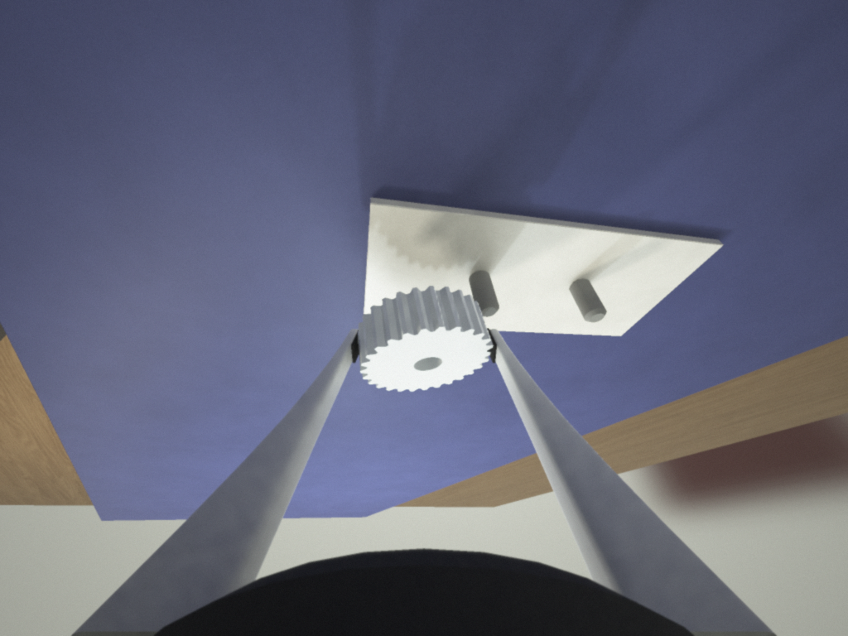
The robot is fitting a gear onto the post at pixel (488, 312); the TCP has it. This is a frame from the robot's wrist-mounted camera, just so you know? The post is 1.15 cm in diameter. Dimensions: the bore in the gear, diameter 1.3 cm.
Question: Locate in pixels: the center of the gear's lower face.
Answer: [420, 326]

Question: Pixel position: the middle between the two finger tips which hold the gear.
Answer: [424, 336]

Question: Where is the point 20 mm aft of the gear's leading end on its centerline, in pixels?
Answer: [428, 364]

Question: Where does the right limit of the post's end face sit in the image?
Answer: [496, 310]

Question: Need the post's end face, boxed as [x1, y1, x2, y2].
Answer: [481, 307, 496, 316]

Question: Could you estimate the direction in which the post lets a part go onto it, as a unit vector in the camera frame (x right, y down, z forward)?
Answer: [-0.09, -0.78, 0.62]

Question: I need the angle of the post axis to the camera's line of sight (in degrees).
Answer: 53°

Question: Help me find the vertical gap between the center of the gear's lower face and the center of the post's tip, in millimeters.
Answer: 5 mm

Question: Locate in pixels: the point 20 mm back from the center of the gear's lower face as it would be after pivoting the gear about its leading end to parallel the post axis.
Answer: [424, 363]

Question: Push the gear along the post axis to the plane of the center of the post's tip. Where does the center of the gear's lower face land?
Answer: [419, 317]

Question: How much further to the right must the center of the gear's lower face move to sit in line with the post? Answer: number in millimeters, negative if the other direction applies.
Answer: +34

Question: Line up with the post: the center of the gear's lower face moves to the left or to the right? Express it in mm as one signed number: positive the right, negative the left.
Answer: +34

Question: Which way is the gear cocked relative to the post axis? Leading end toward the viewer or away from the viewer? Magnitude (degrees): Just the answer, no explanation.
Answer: toward, 5°

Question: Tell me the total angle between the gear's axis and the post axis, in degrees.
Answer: 7°
